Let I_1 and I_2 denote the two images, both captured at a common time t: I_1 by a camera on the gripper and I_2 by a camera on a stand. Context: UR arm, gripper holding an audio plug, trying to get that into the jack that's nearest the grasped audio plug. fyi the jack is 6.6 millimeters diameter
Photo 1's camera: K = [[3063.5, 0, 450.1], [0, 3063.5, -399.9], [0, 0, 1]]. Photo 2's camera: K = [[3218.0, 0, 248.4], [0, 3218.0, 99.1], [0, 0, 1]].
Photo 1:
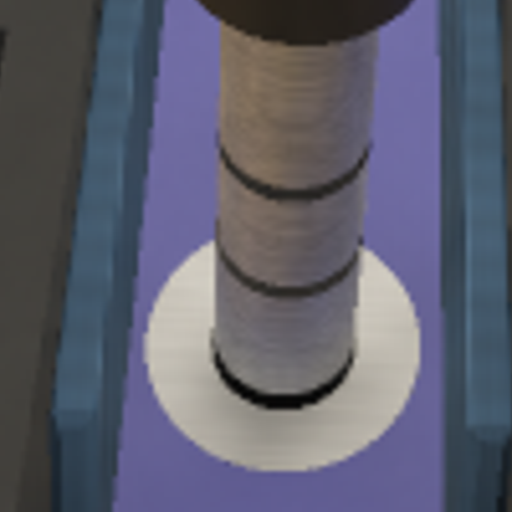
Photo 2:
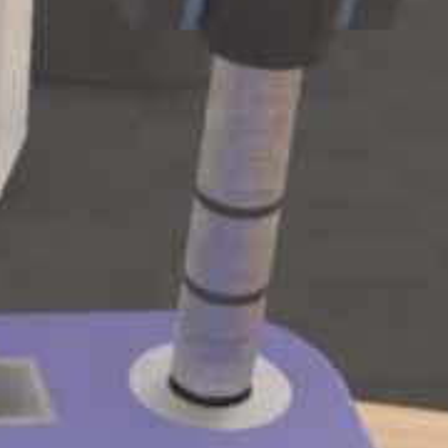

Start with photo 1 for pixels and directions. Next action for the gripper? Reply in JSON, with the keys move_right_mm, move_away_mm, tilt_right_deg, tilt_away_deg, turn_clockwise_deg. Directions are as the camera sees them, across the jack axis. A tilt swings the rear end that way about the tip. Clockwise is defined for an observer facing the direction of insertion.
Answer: {"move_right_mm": 0.0, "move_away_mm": 0.0, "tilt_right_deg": 0, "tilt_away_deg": -2, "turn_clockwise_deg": 0}

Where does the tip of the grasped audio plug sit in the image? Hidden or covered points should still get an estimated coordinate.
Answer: (284, 342)

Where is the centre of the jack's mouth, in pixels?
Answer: (283, 344)

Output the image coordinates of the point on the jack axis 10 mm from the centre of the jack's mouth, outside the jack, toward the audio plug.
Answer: (288, 231)

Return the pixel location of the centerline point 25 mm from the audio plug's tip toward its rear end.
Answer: (300, 15)

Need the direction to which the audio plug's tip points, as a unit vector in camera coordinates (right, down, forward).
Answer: [-0.07, 0.69, 0.72]

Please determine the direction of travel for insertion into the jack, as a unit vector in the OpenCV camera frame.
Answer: [-0.06, 0.67, 0.74]

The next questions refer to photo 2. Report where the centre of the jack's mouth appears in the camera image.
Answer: (210, 385)

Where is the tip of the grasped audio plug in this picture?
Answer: (210, 382)

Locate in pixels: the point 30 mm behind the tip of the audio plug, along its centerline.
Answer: (262, 36)

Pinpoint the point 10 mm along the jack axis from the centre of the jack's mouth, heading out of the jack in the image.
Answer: (225, 272)

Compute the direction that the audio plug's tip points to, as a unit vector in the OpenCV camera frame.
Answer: [-0.13, 0.87, 0.48]

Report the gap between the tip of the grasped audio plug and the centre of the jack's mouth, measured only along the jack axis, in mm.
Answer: 0 mm

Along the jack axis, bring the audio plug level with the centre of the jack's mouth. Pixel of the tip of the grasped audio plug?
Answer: (209, 385)

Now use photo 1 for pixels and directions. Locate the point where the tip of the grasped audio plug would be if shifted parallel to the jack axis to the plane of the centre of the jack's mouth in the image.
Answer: (284, 344)
